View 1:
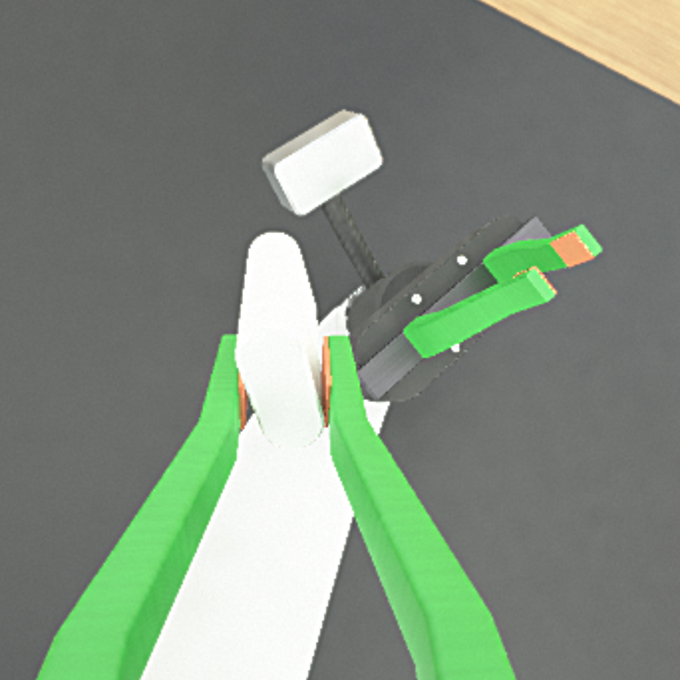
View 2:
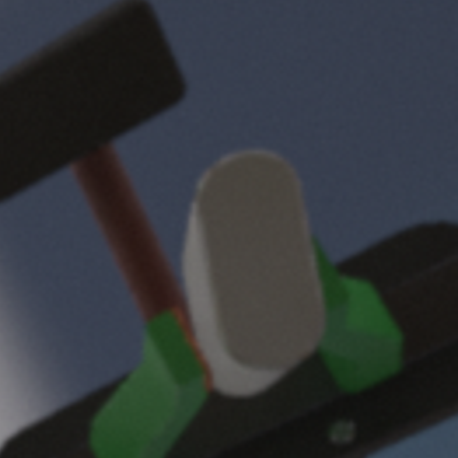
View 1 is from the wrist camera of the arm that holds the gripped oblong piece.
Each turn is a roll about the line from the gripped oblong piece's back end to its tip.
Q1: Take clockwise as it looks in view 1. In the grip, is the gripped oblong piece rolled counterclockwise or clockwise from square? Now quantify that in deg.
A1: Counterclockwise, 15.8°
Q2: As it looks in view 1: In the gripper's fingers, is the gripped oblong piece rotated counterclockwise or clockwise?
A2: Counterclockwise
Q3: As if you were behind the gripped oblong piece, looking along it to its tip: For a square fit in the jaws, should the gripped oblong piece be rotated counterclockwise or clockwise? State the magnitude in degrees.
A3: Clockwise, 15.8°
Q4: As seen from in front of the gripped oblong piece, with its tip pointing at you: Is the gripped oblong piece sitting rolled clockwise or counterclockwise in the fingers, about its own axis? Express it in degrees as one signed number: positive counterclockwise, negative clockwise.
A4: -15.8
